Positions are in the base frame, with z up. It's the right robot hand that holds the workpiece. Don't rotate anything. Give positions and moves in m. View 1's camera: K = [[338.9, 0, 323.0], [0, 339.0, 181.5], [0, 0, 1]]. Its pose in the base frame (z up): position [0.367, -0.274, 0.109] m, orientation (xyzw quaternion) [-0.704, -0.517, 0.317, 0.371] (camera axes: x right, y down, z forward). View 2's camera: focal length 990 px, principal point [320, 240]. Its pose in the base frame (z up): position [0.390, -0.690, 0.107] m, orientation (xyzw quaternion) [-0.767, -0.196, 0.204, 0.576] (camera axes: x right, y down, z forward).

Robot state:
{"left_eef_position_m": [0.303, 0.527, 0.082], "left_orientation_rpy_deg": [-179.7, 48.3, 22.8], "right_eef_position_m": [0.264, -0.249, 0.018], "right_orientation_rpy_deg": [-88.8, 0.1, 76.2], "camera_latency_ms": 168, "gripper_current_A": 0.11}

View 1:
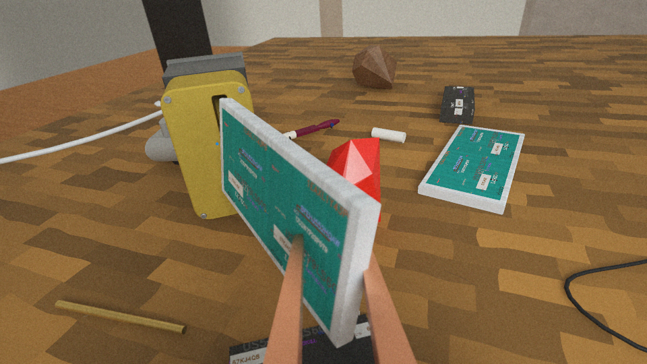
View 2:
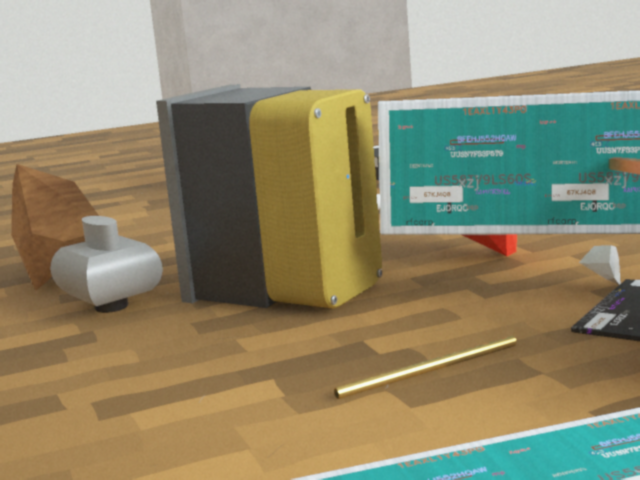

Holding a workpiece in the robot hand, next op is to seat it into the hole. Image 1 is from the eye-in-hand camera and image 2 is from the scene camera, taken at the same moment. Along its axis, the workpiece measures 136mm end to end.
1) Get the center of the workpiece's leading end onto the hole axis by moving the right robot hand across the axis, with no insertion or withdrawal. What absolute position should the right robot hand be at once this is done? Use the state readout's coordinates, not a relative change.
[0.264, -0.248, 0.015]
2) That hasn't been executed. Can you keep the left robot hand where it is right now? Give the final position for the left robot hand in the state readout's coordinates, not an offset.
[0.303, 0.527, 0.082]
